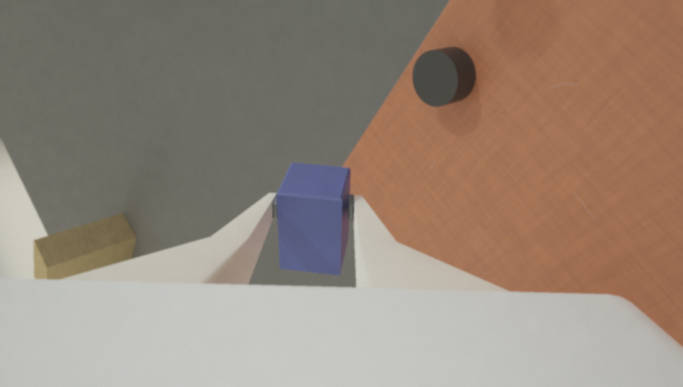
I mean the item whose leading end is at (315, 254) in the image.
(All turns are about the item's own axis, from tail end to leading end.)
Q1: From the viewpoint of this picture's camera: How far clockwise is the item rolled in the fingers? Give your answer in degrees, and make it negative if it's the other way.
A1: 7
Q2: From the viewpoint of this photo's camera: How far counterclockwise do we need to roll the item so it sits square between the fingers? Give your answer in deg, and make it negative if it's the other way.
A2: 7
